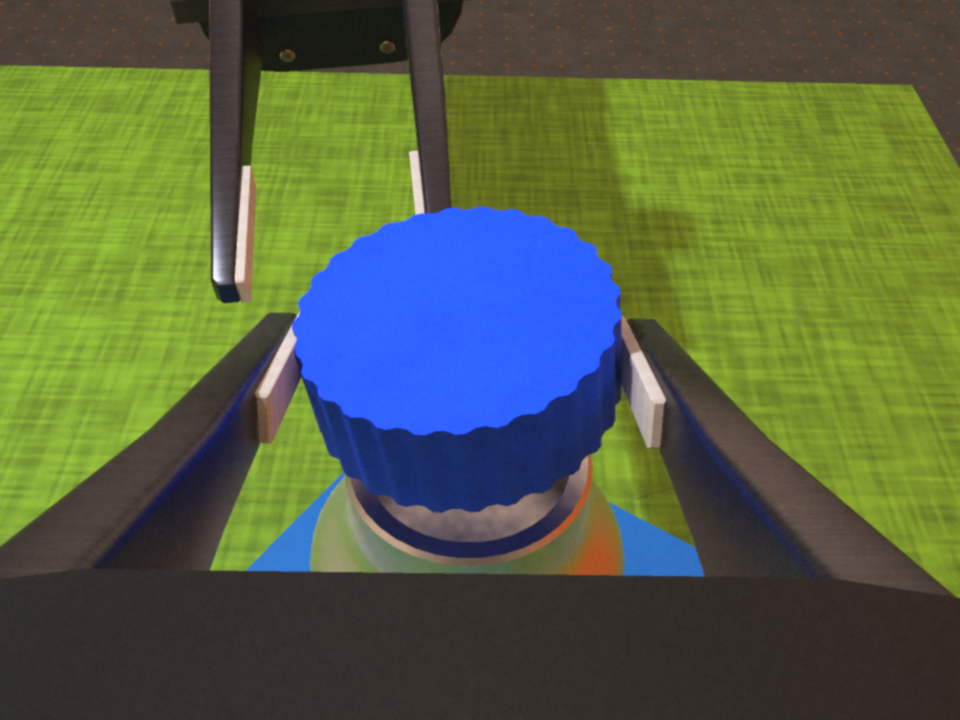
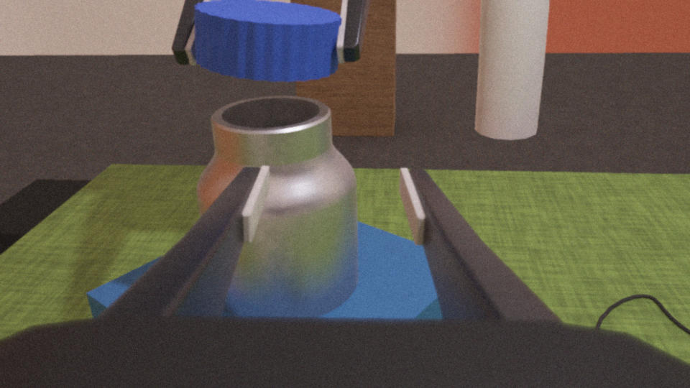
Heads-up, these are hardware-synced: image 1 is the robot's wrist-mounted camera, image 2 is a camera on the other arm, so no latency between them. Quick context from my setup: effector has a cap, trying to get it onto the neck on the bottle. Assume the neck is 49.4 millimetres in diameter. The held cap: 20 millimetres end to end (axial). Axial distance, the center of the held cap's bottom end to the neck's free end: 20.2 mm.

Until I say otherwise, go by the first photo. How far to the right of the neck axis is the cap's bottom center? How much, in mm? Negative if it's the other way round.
-0.3
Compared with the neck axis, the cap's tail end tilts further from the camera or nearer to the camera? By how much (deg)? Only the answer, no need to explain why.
nearer, 1°
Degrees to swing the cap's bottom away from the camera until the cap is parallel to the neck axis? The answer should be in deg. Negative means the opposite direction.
-1
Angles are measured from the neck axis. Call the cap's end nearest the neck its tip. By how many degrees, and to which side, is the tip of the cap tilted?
7° to the right
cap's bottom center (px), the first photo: [467, 387]
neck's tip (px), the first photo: [468, 456]
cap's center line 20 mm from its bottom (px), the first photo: [454, 308]
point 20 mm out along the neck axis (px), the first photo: [469, 387]
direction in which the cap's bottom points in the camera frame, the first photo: [0.10, 0.69, 0.71]
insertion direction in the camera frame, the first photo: [-0.02, 0.71, 0.71]
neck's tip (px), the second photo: [271, 111]
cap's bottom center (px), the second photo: [267, 62]
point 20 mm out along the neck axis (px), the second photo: [267, 63]
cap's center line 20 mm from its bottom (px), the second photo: [269, 10]
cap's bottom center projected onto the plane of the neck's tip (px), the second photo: [271, 111]
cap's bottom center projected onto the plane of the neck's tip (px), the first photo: [467, 457]
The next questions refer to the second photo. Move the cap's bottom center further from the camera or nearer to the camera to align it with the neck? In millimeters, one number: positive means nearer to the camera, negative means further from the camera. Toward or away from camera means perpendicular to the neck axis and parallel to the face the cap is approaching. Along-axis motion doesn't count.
0.1
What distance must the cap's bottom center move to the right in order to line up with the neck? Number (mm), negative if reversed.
-0.3
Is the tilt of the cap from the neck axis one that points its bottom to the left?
yes
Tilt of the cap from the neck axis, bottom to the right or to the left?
left
